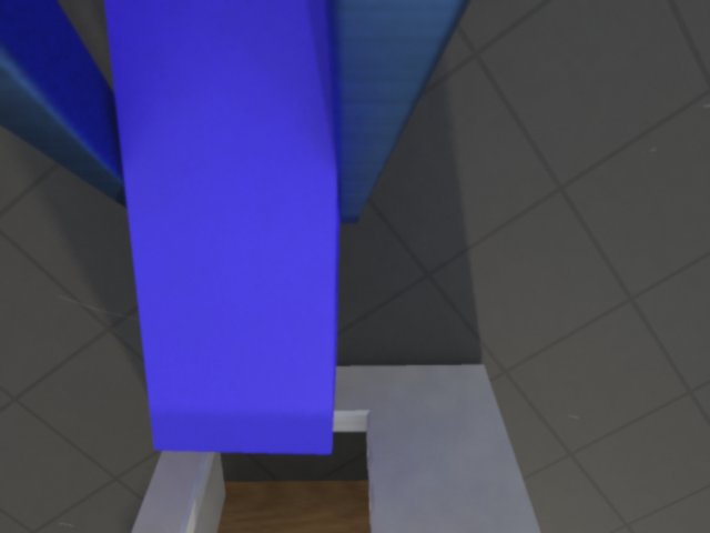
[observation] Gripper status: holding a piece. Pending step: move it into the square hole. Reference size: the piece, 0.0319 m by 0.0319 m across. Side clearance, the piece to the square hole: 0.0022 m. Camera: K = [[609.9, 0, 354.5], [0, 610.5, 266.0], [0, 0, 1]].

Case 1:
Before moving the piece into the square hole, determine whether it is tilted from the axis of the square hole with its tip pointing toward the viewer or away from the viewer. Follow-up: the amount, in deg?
Toward, 5 degrees
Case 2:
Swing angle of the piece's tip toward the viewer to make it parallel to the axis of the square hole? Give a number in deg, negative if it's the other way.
-5
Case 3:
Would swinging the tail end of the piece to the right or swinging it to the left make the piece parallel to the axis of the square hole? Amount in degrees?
Left, 3 degrees
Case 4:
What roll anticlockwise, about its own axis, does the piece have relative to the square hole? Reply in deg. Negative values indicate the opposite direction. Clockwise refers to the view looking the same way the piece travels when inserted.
-1
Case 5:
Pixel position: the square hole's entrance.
(285, 468)
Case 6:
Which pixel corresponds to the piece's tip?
(256, 406)
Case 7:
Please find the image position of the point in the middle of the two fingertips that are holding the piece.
(255, 207)
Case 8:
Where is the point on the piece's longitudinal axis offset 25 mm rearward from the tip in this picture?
(252, 294)
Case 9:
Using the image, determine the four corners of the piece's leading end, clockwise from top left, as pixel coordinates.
(201, 366), (331, 370), (325, 454), (163, 450)
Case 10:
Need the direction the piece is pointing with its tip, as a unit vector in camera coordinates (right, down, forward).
[-0.03, 0.93, 0.37]
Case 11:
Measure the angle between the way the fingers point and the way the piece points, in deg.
51 degrees
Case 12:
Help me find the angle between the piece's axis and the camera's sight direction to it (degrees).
56 degrees
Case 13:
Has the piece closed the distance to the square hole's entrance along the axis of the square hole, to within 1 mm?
No
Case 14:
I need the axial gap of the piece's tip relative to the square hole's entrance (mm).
17.4 mm
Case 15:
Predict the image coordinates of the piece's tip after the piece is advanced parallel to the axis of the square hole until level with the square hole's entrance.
(262, 469)
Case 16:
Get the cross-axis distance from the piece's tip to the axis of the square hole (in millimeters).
5.0 mm
